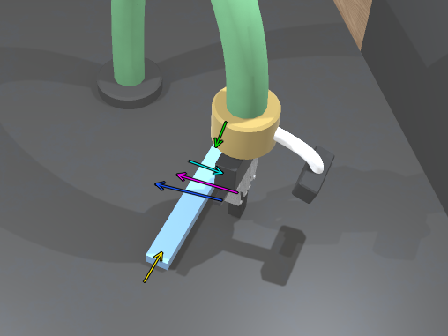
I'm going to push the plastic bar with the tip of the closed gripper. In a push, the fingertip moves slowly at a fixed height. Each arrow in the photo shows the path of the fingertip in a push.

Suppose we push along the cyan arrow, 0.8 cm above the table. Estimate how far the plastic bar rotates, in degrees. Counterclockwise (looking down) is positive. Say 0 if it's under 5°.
-18

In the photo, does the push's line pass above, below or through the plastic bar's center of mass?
Above it

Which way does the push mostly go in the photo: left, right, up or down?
right
